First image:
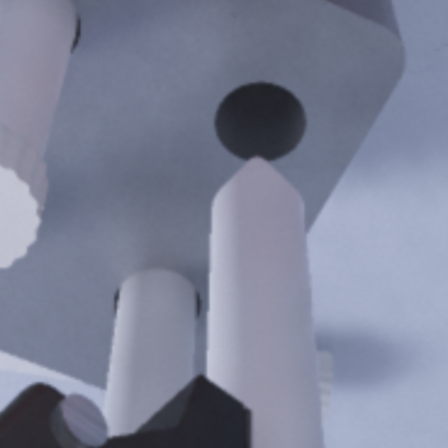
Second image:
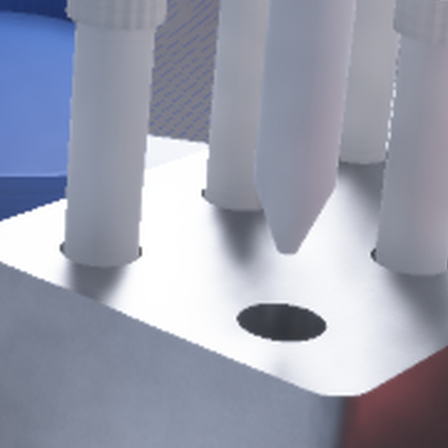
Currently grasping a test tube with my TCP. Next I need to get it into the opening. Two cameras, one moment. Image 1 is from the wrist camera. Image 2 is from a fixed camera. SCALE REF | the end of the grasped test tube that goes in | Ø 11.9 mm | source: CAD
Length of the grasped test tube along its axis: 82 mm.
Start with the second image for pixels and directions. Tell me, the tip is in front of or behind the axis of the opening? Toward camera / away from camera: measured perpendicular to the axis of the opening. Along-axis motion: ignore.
Behind
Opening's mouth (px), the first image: (260, 122)
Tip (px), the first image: (256, 166)
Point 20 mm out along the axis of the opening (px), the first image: (263, 202)
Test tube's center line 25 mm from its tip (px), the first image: (260, 282)
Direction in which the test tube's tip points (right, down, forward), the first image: [-0.03, -0.36, 0.93]
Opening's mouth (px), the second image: (281, 322)
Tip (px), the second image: (287, 251)
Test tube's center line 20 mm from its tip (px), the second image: (300, 121)
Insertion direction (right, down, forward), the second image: [-0.09, 0.93, 0.35]
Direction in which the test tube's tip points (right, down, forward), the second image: [-0.09, 0.93, 0.35]
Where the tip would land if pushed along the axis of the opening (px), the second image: (280, 319)
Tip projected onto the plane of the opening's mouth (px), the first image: (255, 124)
